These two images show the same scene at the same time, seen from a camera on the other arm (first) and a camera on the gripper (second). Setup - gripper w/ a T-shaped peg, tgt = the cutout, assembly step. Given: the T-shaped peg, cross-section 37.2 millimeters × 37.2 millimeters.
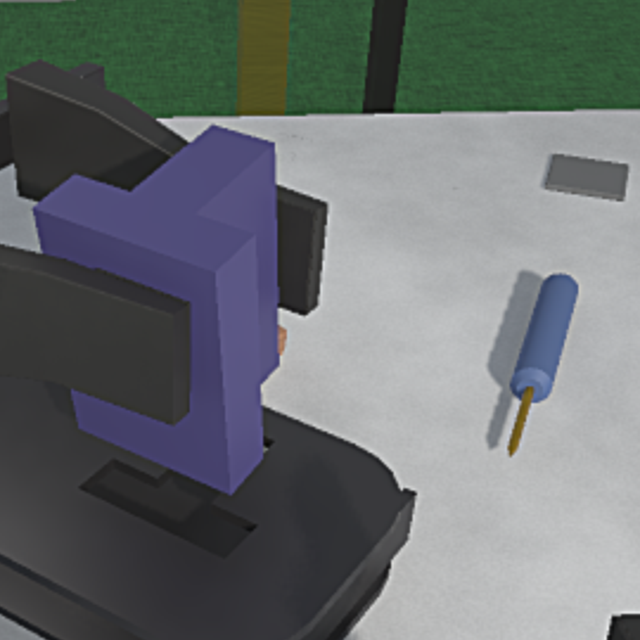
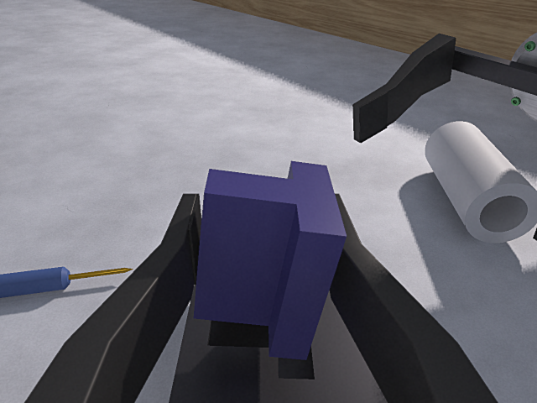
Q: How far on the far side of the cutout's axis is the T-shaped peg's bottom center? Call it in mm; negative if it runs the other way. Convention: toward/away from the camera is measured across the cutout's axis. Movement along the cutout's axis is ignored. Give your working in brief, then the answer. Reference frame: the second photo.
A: The second photo: bottom at (249, 308), cutout at (259, 331)
The first photo: bottom at (204, 406), cutout at (201, 474)
Let g be the gap along the axis, d the offset away from the second photo's camera, and s the offset to the right in the second photo
s ≈ -4.1 mm
In the second photo it looks 7.5 mm out along the axis: 0.63 g + 0.77 d + 0.02 s = 7.5
In the first photo it looks 14.0 mm out along the axis: 0.77 g - 0.37 d - 0.52 s = 14.0
Solving: g = 14.5 mm, d = -2.0 mm
Final answer: -2.0

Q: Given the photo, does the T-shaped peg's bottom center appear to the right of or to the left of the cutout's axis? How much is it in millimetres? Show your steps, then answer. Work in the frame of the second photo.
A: Bottom at (249, 308), cutout at (259, 331)
Gap along the axis ≈ 14.4 mm
Pushed straight in, it lands at (248, 335)
Its miss has a component of 11.0 px to the left
Scale that way ≈ 2.7 px/mm
Offset = 11.0 / 2.7 = 4.1 mm
Final answer: left, 4.1 mm

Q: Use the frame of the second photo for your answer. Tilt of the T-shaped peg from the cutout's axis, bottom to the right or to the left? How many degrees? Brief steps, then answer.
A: Bottom at (249, 308)
30 mm back along its center line: (261, 242)
If it were straight, that would be at (251, 241)
The difference has a component of 10.7 px to the right
At about 3.22 px/mm, that's 10.7 / 3.22 = 3.3 mm
Its tail end leans asin(3.3 / 30) = 6° that way, so its bottom points to the left
Final answer: left, 6 degrees
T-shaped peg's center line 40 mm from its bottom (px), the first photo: (189, 234)
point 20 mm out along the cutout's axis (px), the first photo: (201, 396)
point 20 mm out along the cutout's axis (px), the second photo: (261, 293)
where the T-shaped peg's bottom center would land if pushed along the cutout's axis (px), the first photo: (204, 460)
